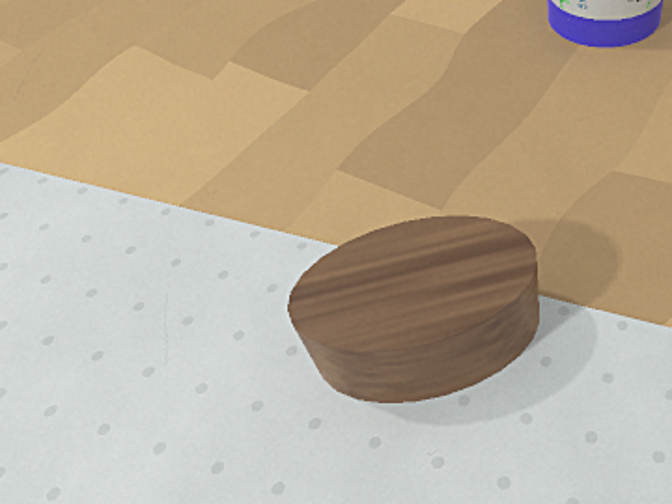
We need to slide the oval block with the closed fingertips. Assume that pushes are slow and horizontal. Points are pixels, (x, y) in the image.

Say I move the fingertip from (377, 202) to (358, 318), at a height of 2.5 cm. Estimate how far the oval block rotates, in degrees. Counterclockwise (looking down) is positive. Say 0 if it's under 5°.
43
